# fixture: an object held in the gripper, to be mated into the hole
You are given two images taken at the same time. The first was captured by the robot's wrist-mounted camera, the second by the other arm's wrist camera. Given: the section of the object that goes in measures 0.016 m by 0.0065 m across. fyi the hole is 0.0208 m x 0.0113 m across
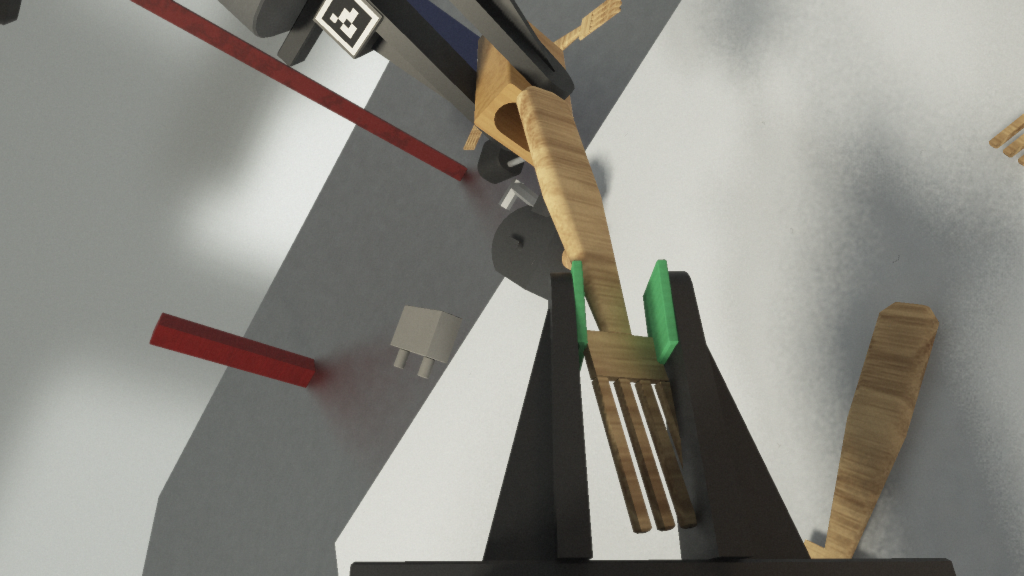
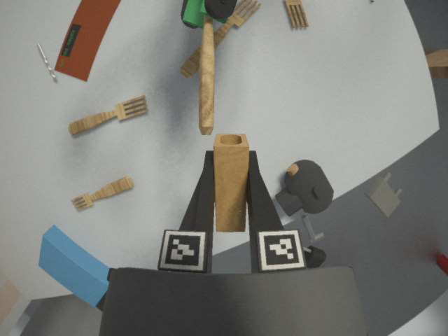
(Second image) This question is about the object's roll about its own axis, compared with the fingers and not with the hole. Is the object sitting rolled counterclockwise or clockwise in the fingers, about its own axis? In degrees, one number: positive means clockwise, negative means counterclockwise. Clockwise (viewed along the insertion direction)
29
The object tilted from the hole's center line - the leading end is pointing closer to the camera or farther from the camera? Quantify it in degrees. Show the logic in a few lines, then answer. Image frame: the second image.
If it were straight, the object would be seen about 77° from end-on
It's seen about 89° from end-on
Its back end leans 89 - 77 = 12° farther from the camera, so its leading end points closer to the camera
Final answer: 12° closer
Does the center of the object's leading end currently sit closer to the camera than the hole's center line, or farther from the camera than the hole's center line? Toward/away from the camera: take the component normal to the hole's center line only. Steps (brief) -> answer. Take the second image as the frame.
The second image: leading end at (206, 134), hole at (230, 139)
The first image: leading end at (539, 94), hole at (525, 128)
Let g be the gap along the axis, d the offset away from the second image's camera, and s the offset to the right in the second image
s ≈ -12.8 mm
In the second image it looks 2.2 mm out along the axis: 0.97 g + 0.25 d + 0.01 s = 2.2
In the first image it looks 4.5 mm across the axis (right is positive): 0.75 d - 0.66 s = 4.5
Solving: g = 3.8 mm, d = -5.3 mm
Final answer: Closer
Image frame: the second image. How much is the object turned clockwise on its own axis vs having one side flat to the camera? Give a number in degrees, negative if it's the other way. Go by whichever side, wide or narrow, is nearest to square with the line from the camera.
-7
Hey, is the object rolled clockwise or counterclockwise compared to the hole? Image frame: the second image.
Counterclockwise
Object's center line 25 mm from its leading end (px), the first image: (560, 158)
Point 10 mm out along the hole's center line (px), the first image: (526, 148)
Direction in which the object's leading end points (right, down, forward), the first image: [-0.18, -0.82, 0.54]
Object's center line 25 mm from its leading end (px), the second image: (206, 85)
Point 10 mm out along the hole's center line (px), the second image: (231, 120)
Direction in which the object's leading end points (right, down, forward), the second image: [0.00, 0.99, 0.16]
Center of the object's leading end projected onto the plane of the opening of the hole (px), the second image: (206, 142)
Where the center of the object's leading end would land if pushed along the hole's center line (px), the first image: (539, 87)
